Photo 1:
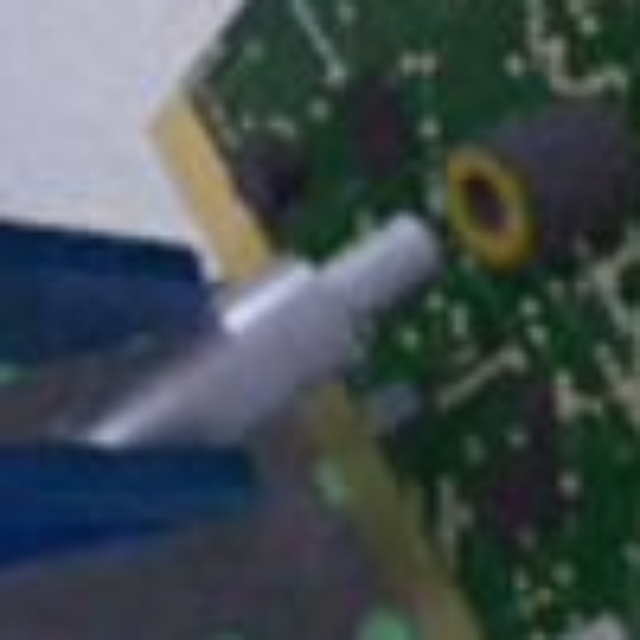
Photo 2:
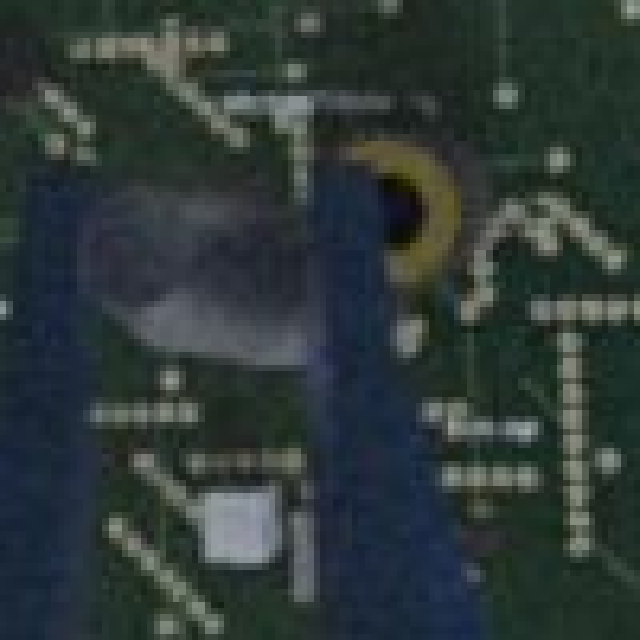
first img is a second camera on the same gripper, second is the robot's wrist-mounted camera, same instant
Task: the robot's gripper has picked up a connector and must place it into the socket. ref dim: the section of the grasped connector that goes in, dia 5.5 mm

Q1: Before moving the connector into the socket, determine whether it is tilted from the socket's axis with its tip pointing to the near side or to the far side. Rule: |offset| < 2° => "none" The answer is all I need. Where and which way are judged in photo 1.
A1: near side
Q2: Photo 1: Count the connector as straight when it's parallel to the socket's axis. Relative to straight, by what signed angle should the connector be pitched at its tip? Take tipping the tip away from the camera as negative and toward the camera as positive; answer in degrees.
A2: -9.5°
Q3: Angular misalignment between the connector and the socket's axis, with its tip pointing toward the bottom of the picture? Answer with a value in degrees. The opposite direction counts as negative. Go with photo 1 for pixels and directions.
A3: -9.3
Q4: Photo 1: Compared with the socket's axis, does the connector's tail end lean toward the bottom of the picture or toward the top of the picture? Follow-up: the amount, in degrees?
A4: down, 9.3°
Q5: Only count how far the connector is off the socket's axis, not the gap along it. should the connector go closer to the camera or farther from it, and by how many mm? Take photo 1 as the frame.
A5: farther from the camera, 4.7 mm
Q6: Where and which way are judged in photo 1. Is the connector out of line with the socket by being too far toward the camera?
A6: Yes
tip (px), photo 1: [425, 239]
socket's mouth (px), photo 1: [483, 204]
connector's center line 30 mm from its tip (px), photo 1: [122, 437]
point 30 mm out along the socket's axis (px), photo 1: [189, 329]
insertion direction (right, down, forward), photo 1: [0.86, -0.35, 0.37]
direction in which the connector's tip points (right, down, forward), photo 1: [0.83, -0.52, 0.22]
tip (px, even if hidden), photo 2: [340, 294]
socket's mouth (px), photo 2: [386, 212]
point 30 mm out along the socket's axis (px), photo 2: [298, 256]
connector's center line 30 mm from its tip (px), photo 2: [168, 253]
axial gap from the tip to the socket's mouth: 9.7 mm
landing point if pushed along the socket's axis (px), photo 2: [367, 277]
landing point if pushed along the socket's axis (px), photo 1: [518, 199]
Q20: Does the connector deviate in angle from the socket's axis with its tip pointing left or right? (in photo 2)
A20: right
